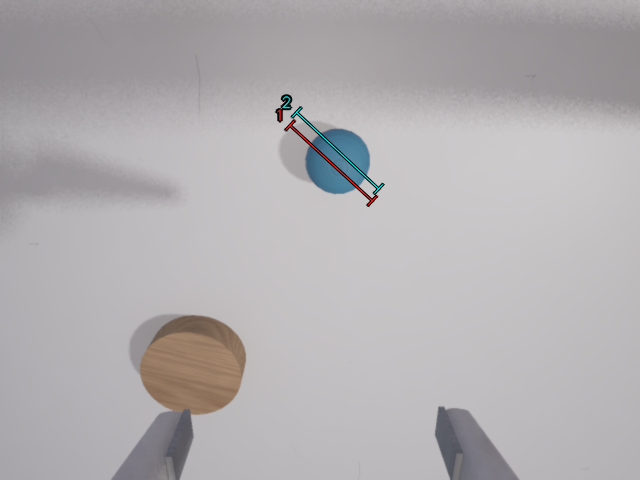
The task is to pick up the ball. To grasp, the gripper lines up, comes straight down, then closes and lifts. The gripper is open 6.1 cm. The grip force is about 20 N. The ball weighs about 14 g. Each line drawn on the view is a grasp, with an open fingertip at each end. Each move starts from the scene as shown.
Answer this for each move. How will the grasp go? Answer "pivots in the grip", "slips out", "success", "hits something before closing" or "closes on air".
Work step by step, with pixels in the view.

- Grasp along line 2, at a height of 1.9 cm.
Open fingertips: [296, 112] and [378, 188]
Way in: clear.
The fingers overlap it by 1.7 cm from their tips.
Width at the pads: 3.5 cm
Once gripped, the pads press on it about 15° from head-on.
Weight: about 14 g
Center of mass: [337, 161], 0.5 cm horizontally from the middle of where it's gripped
The pads can hold that.
Answer: success

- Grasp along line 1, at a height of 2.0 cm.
Open fingertips: [290, 125] and [372, 200]
Way in: clear.
The fingers overlap it by 1.5 cm from their tips.
Width at the pads: 3.4 cm
Once gripped, the pads press on it about 10° from head-on.
Weight: about 14 g
Center of mass: [337, 161], 0.3 cm horizontally from the middle of where it's gripped
The pads can hold that.
Answer: success
